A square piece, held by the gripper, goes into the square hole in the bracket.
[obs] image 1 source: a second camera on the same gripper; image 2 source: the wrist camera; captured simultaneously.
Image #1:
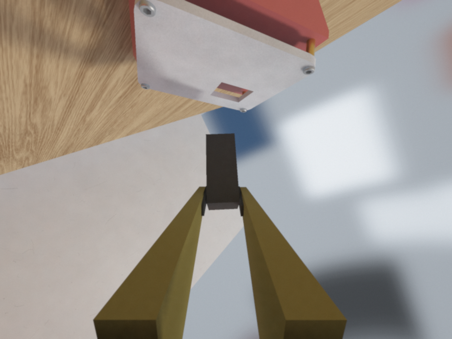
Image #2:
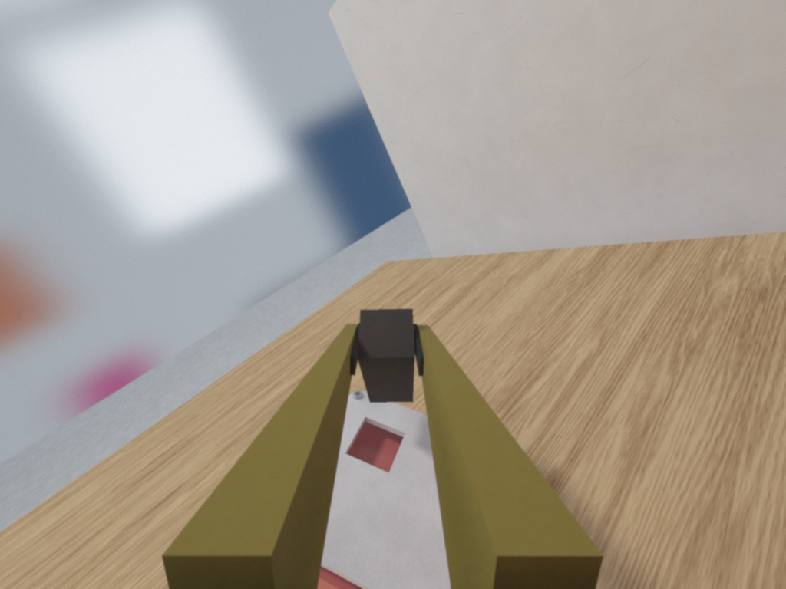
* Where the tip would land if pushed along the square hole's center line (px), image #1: [224, 99]
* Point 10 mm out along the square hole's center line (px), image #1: [229, 105]
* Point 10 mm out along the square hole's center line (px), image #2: [377, 432]
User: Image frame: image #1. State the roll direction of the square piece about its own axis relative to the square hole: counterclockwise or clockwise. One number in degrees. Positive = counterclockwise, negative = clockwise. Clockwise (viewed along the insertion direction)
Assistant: 22
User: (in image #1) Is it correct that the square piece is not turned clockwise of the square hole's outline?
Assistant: Yes
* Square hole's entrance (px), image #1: [231, 93]
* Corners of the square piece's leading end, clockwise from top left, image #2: [371, 362], [411, 361], [413, 402], [369, 402]
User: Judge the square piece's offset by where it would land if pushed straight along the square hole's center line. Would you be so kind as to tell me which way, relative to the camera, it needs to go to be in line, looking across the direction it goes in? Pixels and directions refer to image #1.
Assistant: Toward the camera
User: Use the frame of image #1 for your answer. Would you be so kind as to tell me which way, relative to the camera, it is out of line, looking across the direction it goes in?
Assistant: Away from the camera
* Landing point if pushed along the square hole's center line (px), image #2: [385, 421]
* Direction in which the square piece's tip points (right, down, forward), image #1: [-0.05, -0.92, 0.39]
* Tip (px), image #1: [220, 141]
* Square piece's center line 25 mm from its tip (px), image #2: [389, 363]
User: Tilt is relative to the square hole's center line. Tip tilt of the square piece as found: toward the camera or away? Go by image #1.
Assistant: As found, the tip is tilted 21° away from the camera.
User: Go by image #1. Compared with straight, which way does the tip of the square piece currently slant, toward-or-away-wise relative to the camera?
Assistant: Away from the camera
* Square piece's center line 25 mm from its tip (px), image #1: [221, 167]
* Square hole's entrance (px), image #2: [376, 442]
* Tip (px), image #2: [391, 381]
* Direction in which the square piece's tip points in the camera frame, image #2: [0.04, 0.57, 0.82]
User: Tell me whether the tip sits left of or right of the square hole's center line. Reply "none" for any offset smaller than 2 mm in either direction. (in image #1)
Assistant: Left
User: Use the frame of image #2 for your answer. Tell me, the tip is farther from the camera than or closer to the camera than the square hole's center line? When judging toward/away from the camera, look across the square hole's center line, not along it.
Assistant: Farther
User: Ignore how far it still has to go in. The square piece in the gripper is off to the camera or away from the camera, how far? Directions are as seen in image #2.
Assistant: Away from the camera, 15 mm.
